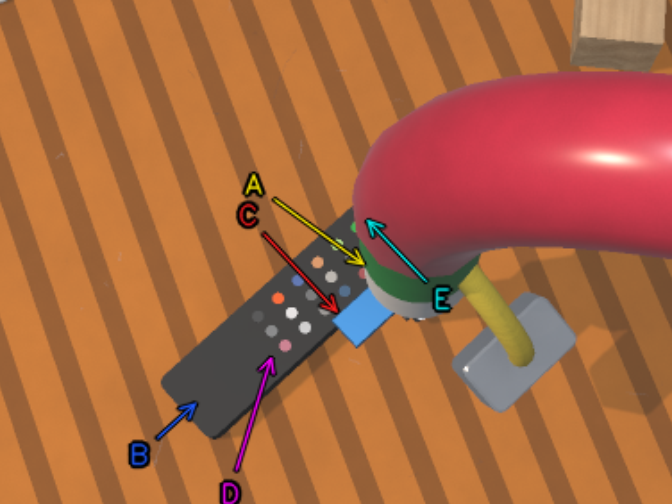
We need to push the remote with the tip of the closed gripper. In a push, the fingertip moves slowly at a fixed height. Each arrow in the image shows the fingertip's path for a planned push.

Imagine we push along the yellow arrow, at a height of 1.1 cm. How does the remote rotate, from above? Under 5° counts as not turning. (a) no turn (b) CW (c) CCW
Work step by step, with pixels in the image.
The push goes from (274, 199) to (363, 263).
In the image, it goes mostly right.
The center of mass is at (297, 311).
The push's line passes above the center of mass.
Pushing right, above the center of mass, turns it clockwise.
Answer: b
